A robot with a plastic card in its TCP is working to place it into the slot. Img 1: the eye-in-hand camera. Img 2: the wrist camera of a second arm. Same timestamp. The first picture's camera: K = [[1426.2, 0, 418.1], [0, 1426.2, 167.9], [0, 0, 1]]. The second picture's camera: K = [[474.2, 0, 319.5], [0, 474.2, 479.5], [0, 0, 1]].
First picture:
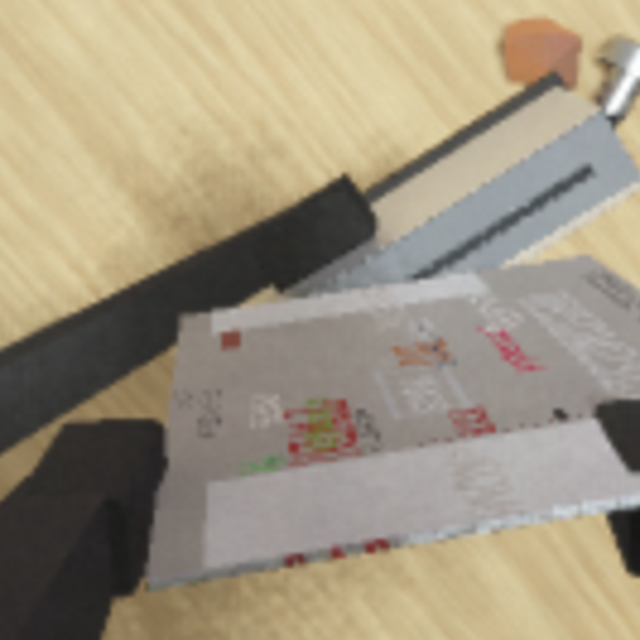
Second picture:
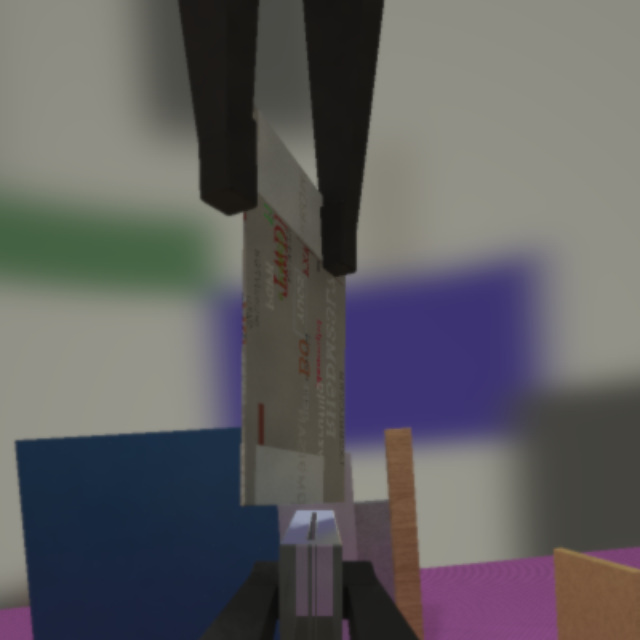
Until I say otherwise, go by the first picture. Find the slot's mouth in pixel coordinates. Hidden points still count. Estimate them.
[421, 278]
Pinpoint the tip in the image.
[388, 287]
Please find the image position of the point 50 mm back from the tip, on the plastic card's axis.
[447, 388]
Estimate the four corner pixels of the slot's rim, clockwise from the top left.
[252, 378], [583, 168], [589, 177], [259, 387]
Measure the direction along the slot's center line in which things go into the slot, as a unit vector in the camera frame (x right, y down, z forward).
[-0.08, -0.15, 0.99]
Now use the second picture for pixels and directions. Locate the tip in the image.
[303, 503]
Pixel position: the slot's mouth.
[313, 522]
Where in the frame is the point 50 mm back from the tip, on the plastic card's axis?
[304, 310]
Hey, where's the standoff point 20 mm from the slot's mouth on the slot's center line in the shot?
[313, 446]
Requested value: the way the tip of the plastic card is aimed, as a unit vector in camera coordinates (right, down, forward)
[0.00, 1.00, -0.03]
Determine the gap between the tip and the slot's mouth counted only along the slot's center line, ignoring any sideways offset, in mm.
5 mm
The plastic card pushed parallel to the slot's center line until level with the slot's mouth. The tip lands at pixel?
[303, 524]
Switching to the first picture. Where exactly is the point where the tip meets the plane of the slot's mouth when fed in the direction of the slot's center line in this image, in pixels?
[386, 278]
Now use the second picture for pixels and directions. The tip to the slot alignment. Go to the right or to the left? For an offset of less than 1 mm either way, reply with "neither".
Right
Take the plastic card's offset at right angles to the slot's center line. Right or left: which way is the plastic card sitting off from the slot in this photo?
left
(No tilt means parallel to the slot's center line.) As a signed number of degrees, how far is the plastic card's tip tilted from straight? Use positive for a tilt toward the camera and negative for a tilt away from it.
+4°
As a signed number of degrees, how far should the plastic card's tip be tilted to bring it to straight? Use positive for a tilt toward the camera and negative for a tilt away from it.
-4°
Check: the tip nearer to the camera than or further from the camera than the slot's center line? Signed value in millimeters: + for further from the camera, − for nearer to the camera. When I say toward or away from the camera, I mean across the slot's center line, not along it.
-4
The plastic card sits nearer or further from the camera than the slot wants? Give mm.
Nearer, 4 mm.
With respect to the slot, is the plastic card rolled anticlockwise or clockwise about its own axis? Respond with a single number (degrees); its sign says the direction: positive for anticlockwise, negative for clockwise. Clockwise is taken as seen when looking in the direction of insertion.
-25
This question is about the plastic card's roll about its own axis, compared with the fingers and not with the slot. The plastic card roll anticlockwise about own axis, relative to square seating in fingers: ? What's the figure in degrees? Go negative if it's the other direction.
+5
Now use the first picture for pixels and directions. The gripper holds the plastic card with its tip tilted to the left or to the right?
The tip is tilted to the left.
